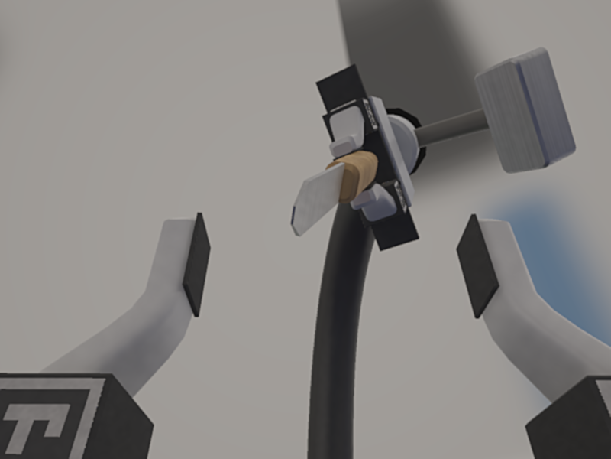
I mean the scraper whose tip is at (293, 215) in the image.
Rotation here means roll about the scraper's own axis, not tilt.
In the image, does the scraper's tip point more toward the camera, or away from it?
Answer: toward

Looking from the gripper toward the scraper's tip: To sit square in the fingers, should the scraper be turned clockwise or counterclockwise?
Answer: clockwise
